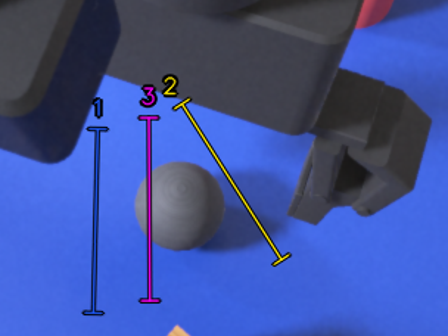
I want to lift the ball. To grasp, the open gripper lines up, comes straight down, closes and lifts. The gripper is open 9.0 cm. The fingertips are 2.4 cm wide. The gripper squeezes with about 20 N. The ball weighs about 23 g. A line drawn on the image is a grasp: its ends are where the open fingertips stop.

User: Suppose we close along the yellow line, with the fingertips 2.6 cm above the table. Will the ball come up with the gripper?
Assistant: No
